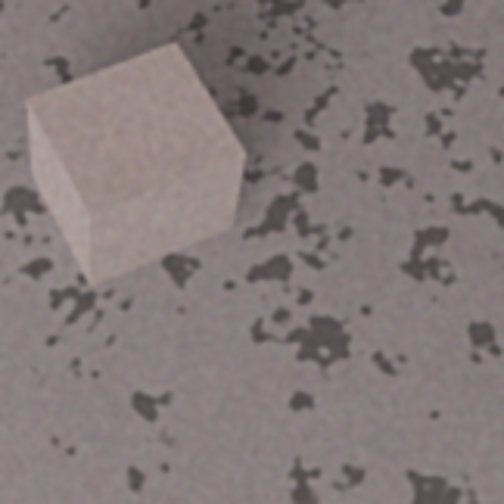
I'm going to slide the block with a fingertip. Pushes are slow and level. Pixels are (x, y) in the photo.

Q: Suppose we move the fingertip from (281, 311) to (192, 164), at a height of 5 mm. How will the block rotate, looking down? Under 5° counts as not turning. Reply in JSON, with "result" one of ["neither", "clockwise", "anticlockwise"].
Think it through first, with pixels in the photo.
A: In the photo, it goes mostly up.
The center of mass is at (133, 165). Projected to the push's height, it's at (132, 183).
The push's line passes right of the center of mass.
Pushing up, right of the center of mass, turns it counterclockwise.
Answer: {"result": "anticlockwise"}
